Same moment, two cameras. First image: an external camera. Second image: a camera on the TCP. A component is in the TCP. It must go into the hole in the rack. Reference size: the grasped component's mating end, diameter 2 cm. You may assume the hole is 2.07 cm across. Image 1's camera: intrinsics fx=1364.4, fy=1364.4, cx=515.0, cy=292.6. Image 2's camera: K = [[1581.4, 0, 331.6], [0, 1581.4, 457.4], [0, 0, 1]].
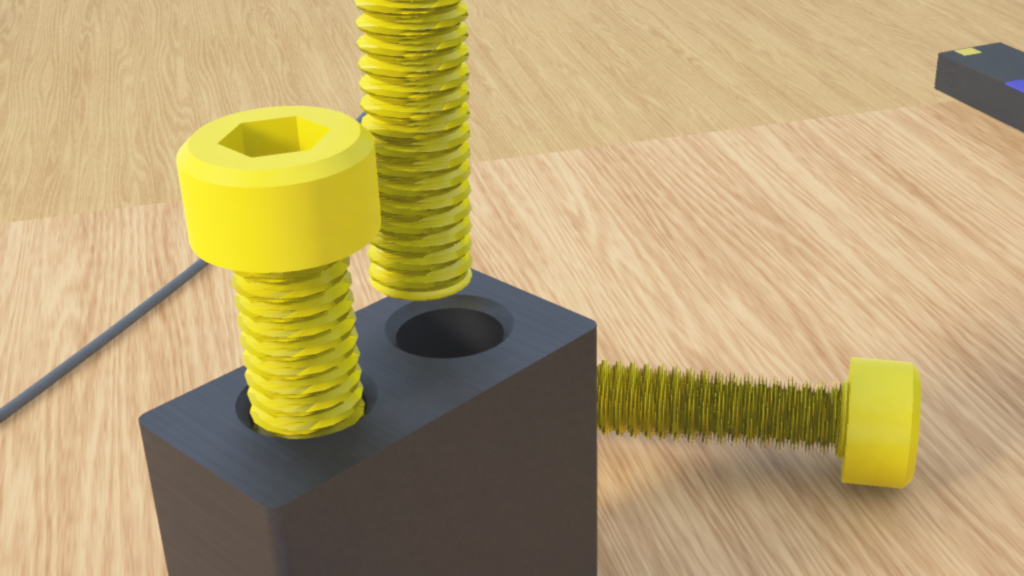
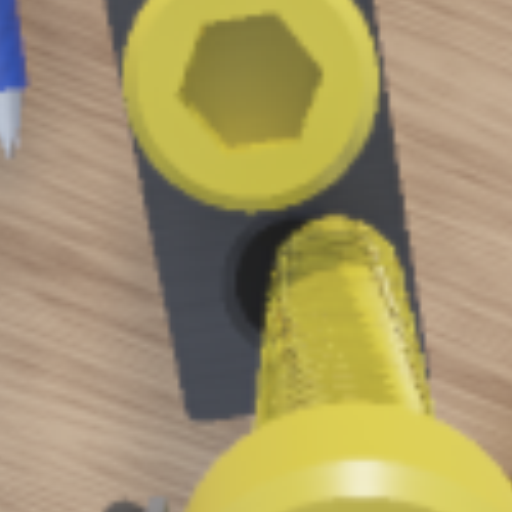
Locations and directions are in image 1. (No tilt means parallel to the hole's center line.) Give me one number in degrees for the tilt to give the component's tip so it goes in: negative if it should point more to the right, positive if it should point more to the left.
-2.1°

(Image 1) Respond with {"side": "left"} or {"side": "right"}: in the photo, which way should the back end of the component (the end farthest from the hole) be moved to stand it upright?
{"side": "left"}

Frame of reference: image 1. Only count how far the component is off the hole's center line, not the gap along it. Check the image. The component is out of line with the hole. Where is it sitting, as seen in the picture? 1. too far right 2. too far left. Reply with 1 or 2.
2

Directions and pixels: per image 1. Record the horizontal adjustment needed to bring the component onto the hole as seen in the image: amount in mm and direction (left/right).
4.8 mm right

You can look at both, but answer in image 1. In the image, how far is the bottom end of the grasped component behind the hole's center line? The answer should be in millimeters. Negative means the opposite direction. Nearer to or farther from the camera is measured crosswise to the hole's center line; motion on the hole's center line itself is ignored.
3.2
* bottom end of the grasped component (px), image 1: [420, 279]
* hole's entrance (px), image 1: [449, 325]
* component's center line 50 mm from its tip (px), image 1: [412, 19]
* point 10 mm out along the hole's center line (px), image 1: [446, 278]
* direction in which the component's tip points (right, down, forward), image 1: [0.00, 0.89, 0.45]
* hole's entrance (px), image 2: [301, 285]
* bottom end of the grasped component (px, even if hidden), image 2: [335, 280]
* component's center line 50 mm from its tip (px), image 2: [341, 376]
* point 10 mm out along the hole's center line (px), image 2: [300, 298]
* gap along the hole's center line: 8.5 mm
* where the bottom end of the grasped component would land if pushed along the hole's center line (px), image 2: [335, 270]
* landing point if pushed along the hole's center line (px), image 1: [423, 318]

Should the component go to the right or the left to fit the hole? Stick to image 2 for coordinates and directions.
It should go to the left.

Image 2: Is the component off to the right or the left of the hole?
It's off to the right.

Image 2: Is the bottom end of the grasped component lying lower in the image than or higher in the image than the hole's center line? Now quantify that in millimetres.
higher, 2.4 mm

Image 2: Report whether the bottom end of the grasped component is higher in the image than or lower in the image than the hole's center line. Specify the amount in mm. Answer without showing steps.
higher, 2.4 mm
